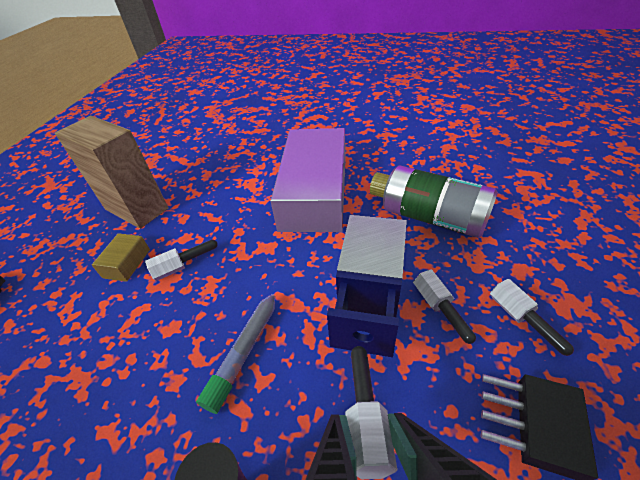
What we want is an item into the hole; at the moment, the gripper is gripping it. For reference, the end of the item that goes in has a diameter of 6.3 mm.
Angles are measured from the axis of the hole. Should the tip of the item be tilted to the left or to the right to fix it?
The tip should be tilted to the right.

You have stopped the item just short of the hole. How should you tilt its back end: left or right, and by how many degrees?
Left, 14°

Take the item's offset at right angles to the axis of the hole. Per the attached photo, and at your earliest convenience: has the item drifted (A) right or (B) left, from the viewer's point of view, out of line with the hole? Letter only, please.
B

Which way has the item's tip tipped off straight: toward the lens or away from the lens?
Away from the lens, by 7°.

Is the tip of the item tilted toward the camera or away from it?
away

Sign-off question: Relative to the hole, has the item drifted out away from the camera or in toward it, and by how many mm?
In toward the camera, 4 mm

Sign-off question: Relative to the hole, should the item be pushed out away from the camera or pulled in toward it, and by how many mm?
Out away from the camera, 4 mm
